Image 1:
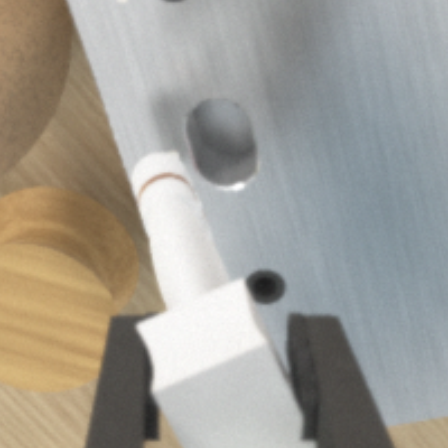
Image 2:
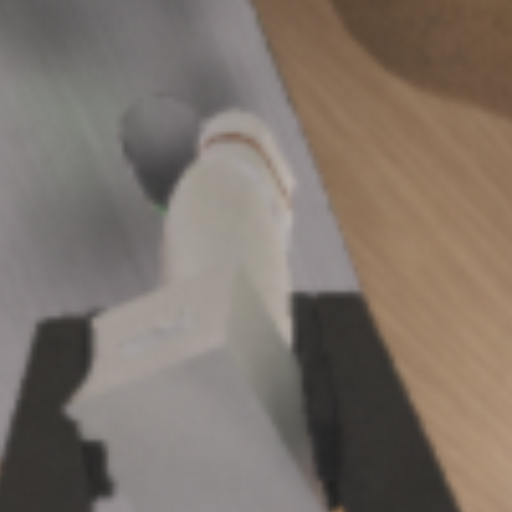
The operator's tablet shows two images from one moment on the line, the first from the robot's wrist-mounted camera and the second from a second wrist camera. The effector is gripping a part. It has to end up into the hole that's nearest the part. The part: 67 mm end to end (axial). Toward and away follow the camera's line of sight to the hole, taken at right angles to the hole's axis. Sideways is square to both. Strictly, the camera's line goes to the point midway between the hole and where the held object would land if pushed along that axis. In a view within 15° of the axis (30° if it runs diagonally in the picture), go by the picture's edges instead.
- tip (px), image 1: [165, 189]
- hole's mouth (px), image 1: [221, 145]
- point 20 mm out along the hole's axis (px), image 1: [217, 199]
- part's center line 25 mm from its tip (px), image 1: [188, 262]
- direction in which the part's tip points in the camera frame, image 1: [-0.14, -0.48, 0.86]
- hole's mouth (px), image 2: [169, 155]
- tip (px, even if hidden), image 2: [247, 161]
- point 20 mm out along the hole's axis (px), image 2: [186, 211]
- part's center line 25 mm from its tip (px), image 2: [234, 248]
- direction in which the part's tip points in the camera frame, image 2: [0.15, -0.57, 0.81]
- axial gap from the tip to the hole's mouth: 13 mm
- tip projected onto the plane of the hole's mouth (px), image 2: [232, 130]
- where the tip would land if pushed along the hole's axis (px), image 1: [171, 156]
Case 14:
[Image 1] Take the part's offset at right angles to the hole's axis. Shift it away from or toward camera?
Toward
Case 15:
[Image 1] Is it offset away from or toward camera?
Away
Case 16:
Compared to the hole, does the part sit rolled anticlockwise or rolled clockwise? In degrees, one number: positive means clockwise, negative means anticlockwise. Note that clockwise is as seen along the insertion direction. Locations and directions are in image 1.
-7
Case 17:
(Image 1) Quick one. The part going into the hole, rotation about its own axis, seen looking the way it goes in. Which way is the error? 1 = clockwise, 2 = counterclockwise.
2
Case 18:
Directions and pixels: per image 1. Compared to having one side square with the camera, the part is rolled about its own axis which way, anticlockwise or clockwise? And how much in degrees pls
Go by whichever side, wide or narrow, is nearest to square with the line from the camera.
8° anticlockwise
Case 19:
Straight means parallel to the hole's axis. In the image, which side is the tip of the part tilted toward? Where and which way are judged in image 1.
Left
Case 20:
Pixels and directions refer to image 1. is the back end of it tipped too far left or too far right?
right
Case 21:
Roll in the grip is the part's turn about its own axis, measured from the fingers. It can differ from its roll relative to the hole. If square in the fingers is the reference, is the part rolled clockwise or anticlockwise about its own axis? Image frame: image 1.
anticlockwise
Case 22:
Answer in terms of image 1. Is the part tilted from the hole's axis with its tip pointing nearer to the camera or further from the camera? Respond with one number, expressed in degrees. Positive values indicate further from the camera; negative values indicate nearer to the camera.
3
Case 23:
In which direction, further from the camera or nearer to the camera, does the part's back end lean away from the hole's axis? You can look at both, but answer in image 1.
nearer
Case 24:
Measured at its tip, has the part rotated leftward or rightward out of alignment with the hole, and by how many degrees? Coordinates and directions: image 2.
Rightward, 13°
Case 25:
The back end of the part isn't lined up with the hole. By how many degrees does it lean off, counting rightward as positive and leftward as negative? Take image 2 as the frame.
-13°
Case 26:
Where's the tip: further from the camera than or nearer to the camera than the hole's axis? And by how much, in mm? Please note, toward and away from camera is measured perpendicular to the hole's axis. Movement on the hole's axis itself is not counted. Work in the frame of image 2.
0 mm
